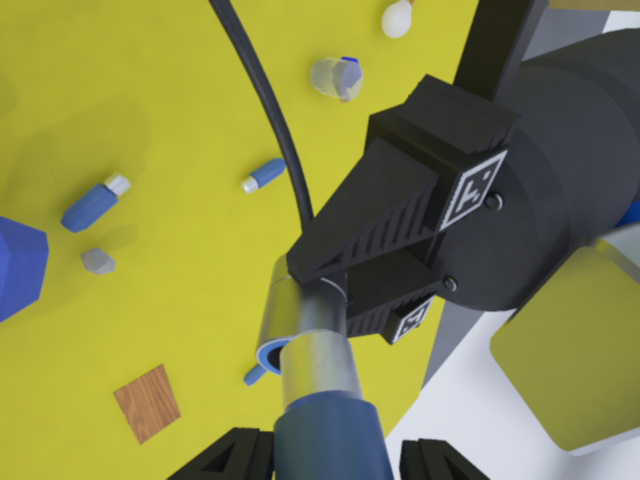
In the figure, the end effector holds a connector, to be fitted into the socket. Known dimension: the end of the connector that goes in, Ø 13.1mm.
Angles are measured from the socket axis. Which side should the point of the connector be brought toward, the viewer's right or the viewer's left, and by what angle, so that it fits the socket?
The viewer's right, 12°
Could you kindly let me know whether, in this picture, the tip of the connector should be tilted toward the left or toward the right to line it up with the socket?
The tip should be tilted toward the right.
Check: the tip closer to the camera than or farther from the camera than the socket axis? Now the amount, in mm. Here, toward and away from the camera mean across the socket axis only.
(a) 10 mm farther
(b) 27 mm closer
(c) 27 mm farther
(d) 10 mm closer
d
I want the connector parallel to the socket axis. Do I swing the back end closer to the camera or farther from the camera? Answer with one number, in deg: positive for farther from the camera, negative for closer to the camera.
3
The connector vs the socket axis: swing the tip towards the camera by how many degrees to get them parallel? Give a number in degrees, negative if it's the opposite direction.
3
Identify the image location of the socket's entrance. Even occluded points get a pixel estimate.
[299, 361]
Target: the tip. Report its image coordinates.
[314, 343]
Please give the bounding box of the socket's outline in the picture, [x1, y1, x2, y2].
[266, 344, 332, 375]
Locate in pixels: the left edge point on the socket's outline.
[266, 357]
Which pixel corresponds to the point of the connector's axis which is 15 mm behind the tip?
[326, 428]
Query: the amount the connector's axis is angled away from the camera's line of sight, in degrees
59°
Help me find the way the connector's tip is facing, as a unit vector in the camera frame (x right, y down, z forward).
[-0.14, -0.66, 0.74]
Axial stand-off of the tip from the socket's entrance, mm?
1 mm
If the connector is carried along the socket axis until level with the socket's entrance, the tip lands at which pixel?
[315, 338]
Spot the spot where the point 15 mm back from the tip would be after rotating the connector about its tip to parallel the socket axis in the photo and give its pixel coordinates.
[307, 431]
